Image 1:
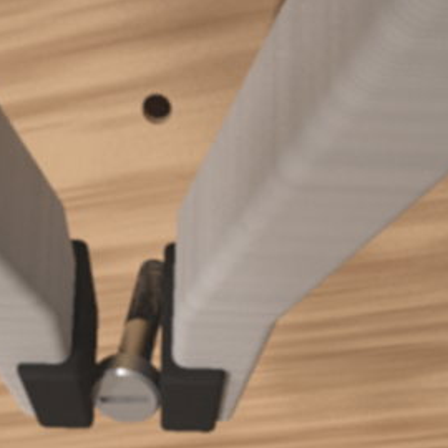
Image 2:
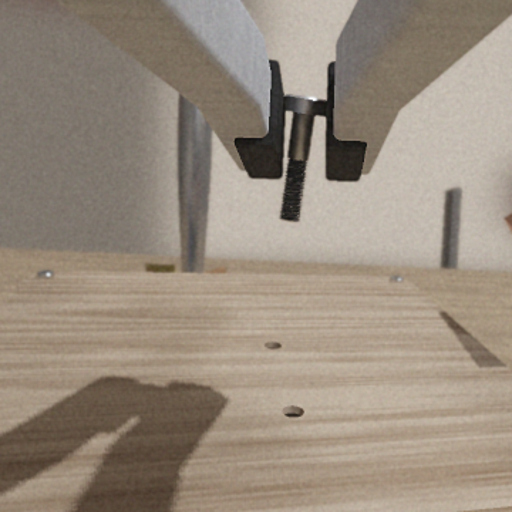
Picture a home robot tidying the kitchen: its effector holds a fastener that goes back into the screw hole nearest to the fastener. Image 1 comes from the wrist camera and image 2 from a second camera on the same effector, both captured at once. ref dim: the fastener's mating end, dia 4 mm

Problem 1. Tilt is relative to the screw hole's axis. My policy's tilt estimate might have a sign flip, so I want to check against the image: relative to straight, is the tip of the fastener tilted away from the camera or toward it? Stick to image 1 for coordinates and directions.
The tip is tilted toward the camera.
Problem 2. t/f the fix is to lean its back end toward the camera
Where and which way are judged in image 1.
true
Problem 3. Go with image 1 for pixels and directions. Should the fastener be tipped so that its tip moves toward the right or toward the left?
Its tip should move toward the left.
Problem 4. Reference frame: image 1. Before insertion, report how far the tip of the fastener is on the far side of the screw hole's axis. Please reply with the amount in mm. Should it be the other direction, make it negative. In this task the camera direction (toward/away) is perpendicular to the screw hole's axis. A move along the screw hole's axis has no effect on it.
-0.6
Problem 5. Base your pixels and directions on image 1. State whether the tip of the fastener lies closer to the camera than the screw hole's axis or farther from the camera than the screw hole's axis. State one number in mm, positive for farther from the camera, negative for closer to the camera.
-0.6
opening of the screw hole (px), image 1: (156,109)
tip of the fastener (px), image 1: (155,272)
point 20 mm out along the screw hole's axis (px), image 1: (142,185)
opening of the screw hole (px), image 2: (293,411)
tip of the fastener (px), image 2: (289,220)
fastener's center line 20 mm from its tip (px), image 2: (305,103)
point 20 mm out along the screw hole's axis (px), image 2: (300,318)
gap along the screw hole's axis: 38.5 mm
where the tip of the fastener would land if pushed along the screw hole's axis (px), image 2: (275,410)
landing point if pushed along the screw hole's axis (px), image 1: (180,109)
